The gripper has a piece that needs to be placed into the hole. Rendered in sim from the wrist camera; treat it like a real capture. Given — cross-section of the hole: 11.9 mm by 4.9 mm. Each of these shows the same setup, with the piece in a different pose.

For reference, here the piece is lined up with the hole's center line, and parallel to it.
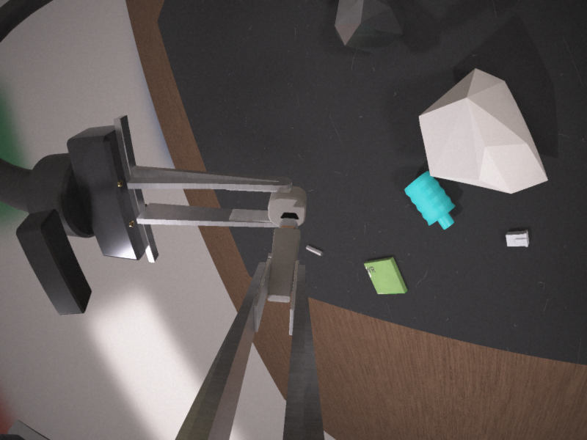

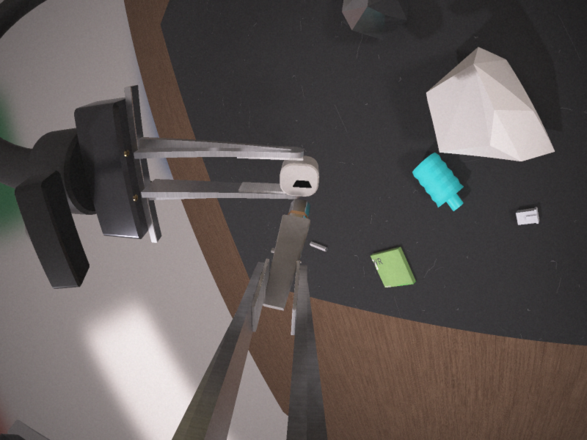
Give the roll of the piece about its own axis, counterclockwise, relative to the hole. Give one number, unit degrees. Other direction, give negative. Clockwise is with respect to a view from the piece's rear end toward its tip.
0

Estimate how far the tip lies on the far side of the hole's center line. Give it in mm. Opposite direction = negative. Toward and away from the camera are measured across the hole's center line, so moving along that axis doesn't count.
4

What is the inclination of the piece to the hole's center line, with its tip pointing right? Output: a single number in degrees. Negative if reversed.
9

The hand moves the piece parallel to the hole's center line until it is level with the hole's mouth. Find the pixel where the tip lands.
(302, 189)

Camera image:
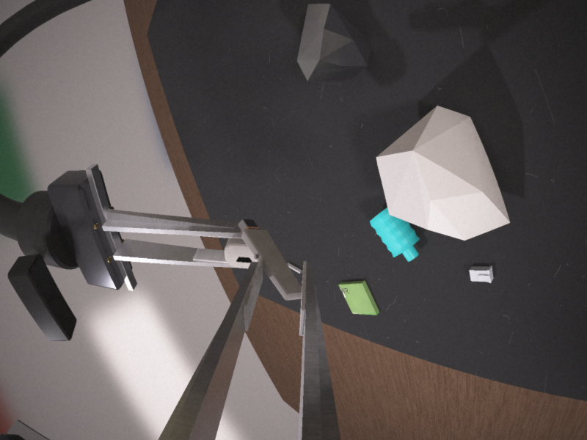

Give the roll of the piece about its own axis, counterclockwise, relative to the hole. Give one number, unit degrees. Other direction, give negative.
-21

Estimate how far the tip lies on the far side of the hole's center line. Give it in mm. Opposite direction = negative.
-34

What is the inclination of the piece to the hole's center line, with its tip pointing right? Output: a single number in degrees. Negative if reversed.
-30

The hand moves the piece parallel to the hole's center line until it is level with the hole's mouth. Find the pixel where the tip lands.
(248, 218)

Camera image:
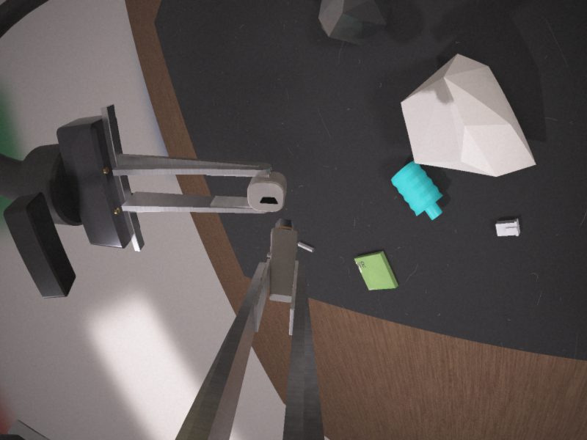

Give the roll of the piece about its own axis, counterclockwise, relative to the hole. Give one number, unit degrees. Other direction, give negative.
-8

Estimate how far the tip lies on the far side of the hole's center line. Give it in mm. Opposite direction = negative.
7

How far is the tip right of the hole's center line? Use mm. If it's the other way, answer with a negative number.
13

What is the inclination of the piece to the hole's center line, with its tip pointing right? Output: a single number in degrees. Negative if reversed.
-3

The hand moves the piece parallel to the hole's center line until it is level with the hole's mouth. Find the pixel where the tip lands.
(286, 213)

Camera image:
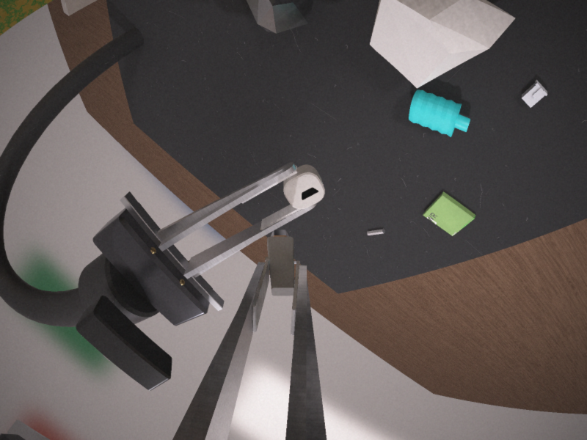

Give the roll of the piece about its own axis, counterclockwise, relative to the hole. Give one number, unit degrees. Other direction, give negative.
-32

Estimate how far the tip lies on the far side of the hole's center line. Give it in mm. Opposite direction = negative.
23

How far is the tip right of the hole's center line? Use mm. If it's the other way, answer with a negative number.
-20

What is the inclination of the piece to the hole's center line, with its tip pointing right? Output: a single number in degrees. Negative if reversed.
-3

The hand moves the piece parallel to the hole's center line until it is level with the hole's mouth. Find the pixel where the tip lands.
(279, 226)

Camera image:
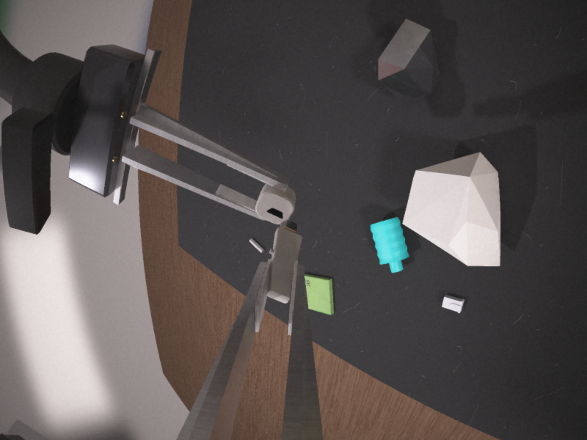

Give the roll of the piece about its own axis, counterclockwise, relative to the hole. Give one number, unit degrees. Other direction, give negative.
1

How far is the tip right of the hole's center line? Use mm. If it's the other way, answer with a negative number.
10

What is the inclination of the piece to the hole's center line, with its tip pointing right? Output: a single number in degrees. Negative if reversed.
1

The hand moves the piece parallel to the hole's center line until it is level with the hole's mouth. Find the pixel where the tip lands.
(291, 215)

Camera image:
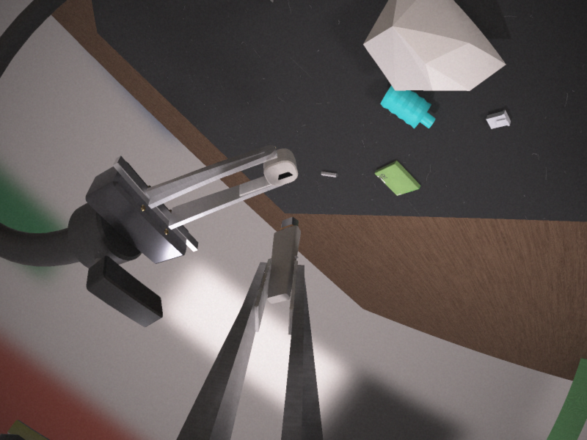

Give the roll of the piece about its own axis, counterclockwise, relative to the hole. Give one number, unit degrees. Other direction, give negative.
6

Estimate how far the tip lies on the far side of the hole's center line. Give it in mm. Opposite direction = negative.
-4

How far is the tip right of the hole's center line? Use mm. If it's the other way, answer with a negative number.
-1

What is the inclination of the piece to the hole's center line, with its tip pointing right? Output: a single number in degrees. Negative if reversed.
8

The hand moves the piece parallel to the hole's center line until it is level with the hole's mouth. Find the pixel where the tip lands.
(282, 171)

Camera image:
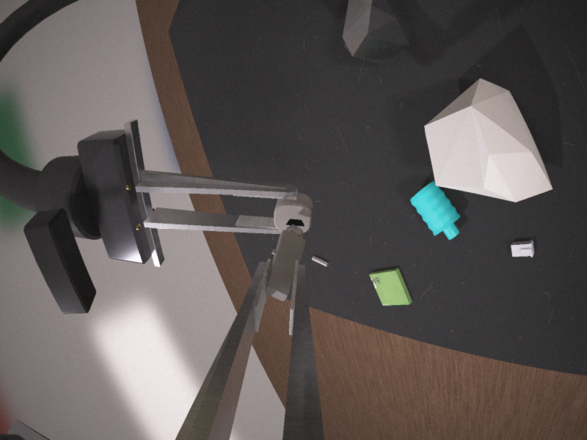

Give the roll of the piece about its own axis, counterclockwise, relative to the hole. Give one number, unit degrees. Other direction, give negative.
-24

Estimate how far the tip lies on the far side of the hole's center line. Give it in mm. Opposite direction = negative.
1

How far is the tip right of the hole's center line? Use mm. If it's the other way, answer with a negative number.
1

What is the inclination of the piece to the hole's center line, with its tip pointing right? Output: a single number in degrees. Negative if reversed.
4

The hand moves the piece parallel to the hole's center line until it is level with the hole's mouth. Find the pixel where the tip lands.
(296, 224)
